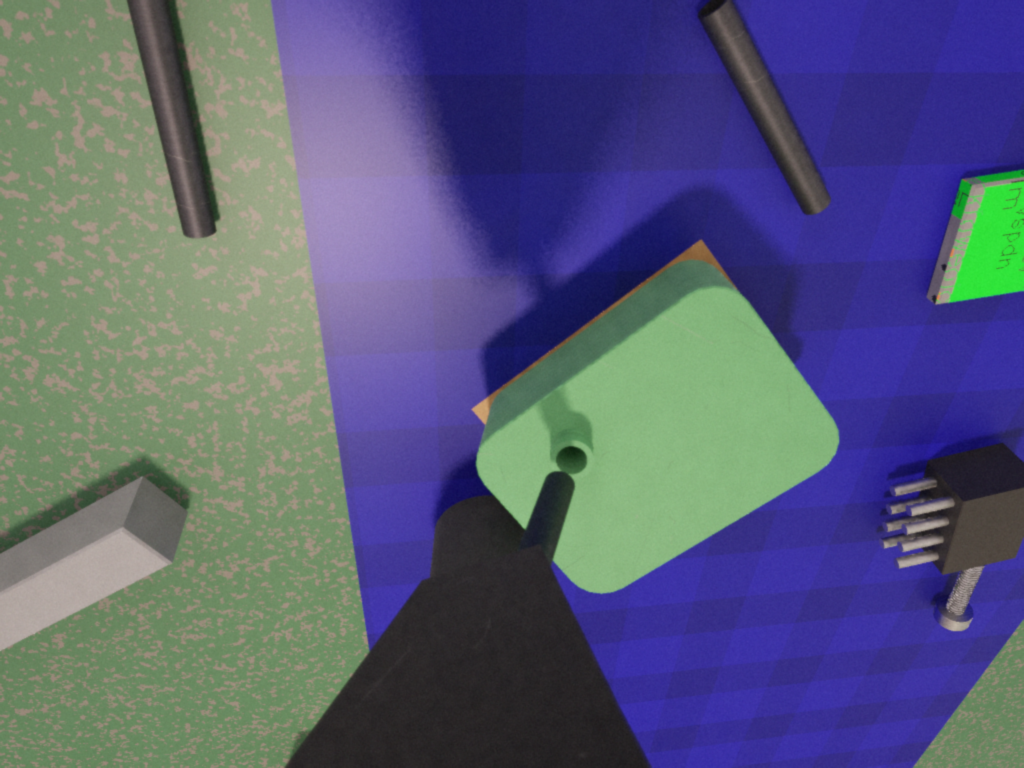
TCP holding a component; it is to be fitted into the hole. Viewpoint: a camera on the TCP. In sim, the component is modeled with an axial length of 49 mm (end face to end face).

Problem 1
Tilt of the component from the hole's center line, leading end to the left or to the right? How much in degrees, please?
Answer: Right, 10°
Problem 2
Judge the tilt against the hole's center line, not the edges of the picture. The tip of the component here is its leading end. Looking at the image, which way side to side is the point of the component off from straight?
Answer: Right
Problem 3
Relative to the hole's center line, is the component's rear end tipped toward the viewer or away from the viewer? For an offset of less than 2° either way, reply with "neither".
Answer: Away
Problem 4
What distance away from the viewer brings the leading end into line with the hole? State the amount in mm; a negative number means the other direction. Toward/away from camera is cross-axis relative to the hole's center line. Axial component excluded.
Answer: -1.9
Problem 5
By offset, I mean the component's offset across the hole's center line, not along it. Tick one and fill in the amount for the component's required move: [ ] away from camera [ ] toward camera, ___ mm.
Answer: Toward camera, 1.9 mm
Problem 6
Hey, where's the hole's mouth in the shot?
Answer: (571, 460)
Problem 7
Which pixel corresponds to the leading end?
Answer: (559, 484)
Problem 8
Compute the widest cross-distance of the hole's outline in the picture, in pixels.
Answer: 32 px
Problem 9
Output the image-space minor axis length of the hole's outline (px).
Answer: 28 px
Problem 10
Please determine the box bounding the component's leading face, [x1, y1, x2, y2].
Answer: [544, 470, 575, 497]
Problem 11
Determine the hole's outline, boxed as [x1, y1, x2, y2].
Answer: [555, 446, 587, 474]
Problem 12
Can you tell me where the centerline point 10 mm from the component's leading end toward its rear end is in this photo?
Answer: (549, 513)
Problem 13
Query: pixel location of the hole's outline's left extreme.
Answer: (555, 459)
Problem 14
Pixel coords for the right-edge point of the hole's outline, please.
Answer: (587, 460)
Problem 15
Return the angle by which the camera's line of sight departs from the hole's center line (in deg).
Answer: 27°
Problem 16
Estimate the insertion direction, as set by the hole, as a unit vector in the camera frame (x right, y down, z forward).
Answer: [0.09, -0.36, 0.93]
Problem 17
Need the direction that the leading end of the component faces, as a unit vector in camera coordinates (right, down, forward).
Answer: [0.25, -0.41, 0.88]
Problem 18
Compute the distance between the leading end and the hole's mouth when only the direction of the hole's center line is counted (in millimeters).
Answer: 6.6 mm
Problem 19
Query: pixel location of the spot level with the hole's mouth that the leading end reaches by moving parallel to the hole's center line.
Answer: (560, 468)
